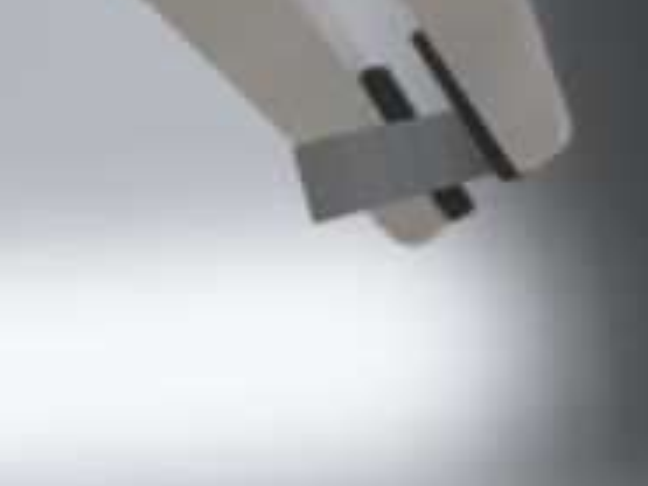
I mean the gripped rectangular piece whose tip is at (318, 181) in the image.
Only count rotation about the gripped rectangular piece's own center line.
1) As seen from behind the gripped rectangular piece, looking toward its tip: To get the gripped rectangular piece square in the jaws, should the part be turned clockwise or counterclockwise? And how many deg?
clockwise, 17.6°

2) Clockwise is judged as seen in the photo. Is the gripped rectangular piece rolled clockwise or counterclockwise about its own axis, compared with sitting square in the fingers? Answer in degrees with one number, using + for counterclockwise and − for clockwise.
-17.6
